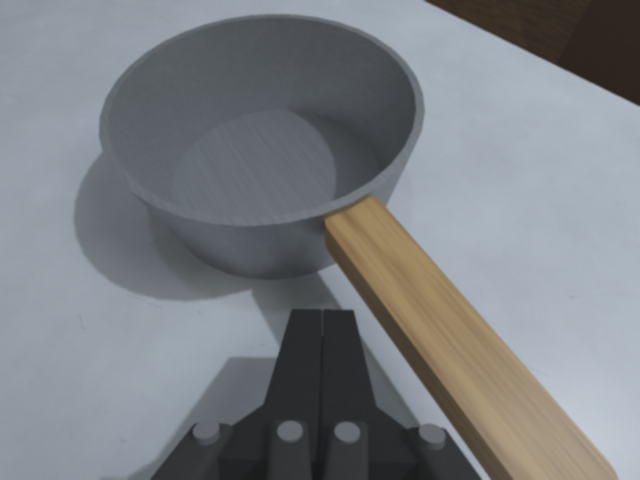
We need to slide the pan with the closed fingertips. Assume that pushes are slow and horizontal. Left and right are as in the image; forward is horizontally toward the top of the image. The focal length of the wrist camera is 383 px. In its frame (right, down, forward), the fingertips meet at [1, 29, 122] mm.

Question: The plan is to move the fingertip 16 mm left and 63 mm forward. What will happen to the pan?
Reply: It slides along with almost no turn.

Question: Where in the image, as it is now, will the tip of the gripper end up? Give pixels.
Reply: [283, 182]

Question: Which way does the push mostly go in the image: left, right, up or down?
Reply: up

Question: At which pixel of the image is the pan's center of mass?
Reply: [279, 163]

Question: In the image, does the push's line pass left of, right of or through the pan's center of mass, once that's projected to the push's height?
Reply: Through it
